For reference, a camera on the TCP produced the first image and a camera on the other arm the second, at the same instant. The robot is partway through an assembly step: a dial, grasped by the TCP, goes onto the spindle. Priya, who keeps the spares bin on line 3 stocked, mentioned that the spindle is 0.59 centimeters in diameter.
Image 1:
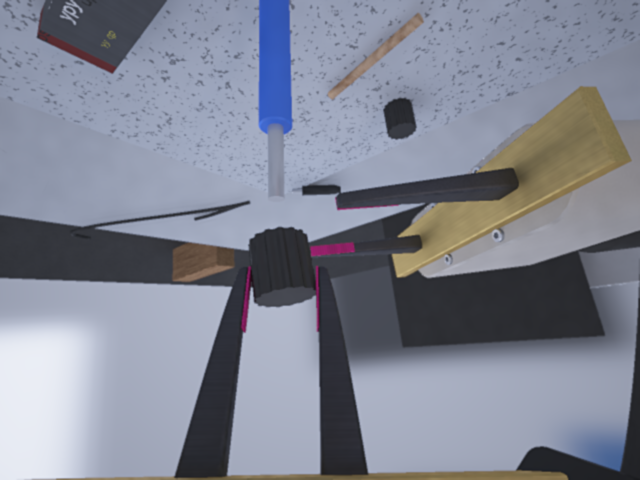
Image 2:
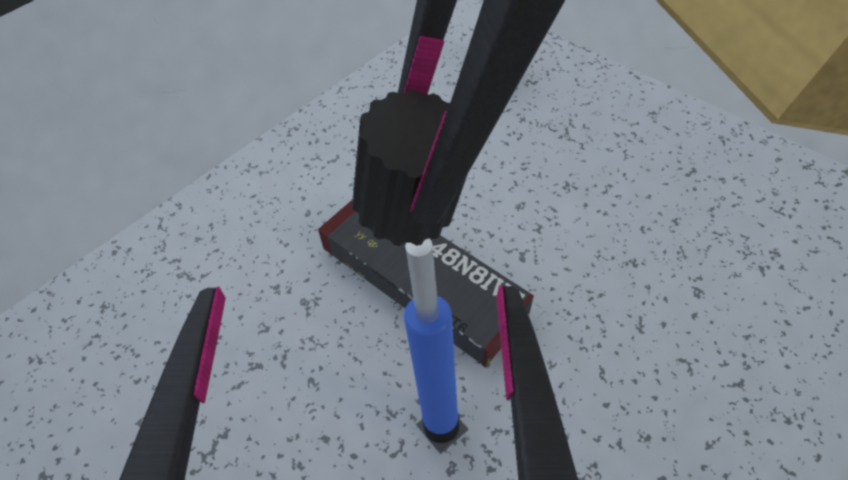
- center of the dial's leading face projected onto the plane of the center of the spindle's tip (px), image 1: (277, 201)

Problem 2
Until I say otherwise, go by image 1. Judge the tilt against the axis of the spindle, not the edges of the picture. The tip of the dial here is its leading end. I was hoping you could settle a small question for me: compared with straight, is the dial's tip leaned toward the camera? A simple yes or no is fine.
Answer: No

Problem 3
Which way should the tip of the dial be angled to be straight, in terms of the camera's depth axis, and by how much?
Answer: Toward the camera, 13°
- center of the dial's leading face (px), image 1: (278, 241)
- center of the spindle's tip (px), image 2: (418, 245)
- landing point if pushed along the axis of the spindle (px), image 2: (409, 248)
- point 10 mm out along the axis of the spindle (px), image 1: (276, 226)
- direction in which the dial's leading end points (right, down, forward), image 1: [-0.18, -0.89, 0.42]
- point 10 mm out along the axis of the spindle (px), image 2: (415, 215)
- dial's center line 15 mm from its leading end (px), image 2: (414, 153)
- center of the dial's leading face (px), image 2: (403, 203)

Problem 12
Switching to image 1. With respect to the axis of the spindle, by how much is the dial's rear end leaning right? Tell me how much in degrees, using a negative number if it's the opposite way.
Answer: +7

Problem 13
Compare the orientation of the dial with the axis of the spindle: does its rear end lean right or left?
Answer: right
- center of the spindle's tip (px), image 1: (276, 199)
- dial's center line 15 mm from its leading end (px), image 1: (284, 281)
